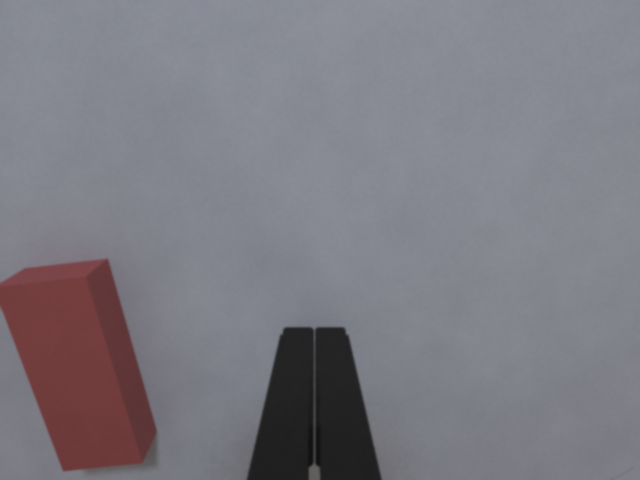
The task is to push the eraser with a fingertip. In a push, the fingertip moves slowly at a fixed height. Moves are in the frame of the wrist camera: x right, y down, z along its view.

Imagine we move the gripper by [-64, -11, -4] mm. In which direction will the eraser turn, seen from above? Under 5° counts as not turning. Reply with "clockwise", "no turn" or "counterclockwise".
counterclockwise

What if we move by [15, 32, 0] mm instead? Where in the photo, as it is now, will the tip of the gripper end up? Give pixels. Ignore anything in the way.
[376, 479]
